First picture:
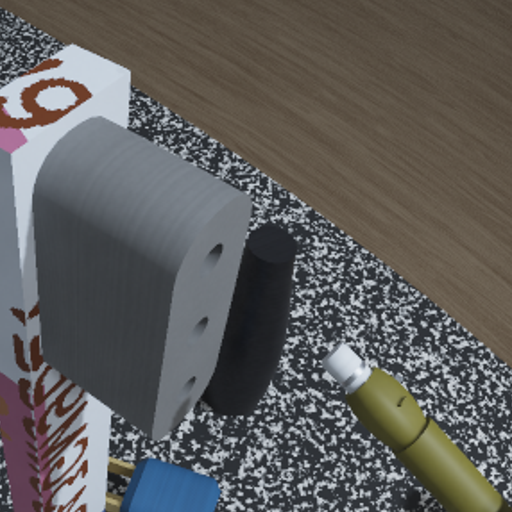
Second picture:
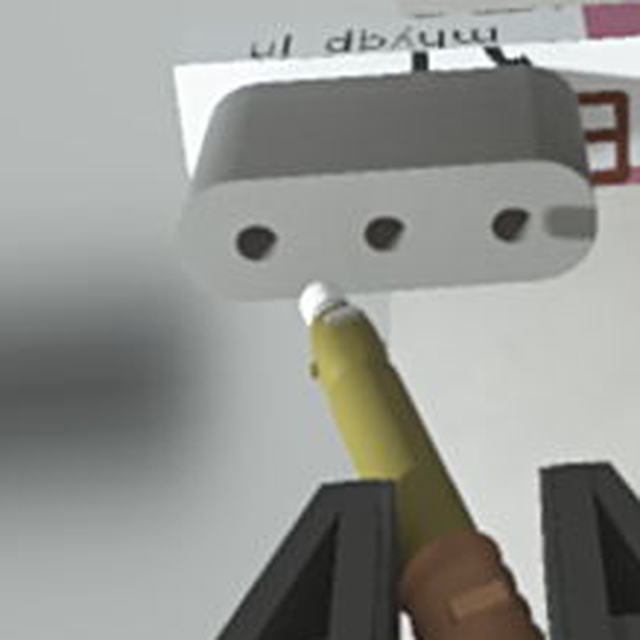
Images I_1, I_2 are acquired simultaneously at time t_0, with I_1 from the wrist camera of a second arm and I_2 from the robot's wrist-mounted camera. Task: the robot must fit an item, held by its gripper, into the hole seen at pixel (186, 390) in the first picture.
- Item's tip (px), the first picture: (331, 353)
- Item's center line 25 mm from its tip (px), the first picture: (460, 488)
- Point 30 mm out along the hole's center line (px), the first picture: (353, 509)
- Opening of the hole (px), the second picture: (512, 225)
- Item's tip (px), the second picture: (321, 296)
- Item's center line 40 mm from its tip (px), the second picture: (462, 602)
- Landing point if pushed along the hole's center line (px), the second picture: (332, 198)
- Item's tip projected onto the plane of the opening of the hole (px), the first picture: (225, 284)

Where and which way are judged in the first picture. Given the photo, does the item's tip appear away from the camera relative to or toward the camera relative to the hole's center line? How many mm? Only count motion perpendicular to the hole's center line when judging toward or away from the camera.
Toward, 13 mm

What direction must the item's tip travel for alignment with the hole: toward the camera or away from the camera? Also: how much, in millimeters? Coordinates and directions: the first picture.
Away, 13 mm

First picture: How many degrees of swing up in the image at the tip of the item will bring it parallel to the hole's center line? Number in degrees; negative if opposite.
-10

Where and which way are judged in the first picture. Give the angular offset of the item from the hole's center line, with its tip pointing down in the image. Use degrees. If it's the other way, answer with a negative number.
-10

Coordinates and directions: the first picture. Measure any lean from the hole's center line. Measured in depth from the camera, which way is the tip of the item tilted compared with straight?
Toward the camera

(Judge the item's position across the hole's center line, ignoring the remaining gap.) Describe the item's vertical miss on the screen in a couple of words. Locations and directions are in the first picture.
Too far up

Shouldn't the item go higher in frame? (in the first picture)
No
